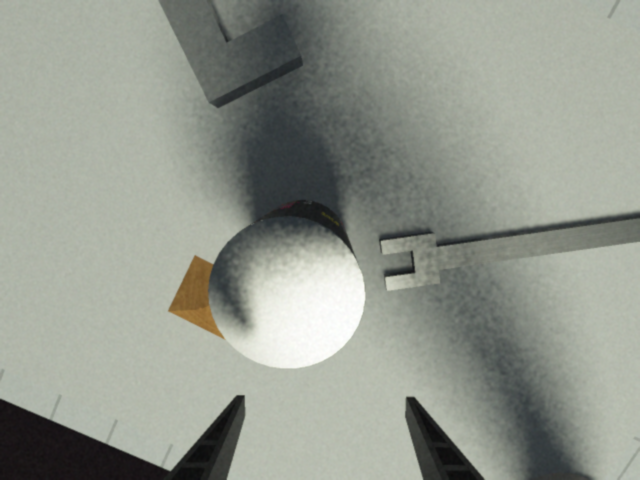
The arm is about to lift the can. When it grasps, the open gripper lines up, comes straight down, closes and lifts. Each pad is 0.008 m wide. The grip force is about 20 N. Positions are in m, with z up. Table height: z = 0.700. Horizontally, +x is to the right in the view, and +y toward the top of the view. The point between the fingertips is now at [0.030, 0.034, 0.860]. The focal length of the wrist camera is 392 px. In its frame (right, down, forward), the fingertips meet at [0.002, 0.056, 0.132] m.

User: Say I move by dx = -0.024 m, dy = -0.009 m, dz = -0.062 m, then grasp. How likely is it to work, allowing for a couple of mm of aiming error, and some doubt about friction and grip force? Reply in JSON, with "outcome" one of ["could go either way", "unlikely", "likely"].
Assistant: {"outcome": "unlikely"}
